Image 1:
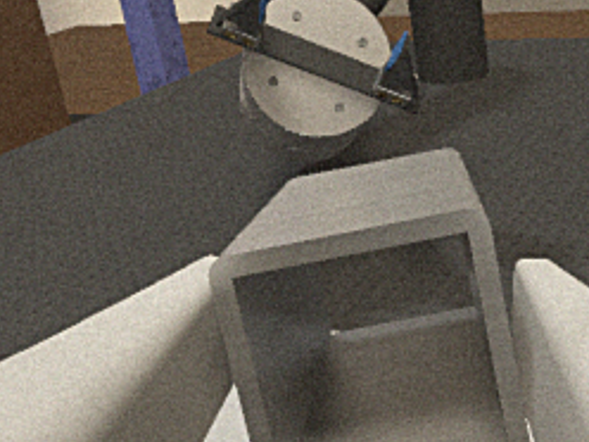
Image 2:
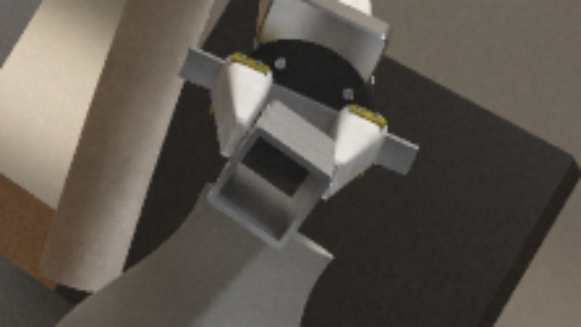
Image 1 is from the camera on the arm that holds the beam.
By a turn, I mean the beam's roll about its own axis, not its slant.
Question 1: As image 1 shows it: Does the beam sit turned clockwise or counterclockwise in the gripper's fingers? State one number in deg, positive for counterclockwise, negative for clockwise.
12
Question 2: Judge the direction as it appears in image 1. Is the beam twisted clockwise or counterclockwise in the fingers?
counterclockwise
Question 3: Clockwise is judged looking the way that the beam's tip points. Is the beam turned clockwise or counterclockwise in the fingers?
counterclockwise
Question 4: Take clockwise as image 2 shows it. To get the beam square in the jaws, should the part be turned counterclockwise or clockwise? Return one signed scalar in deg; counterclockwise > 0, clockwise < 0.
12
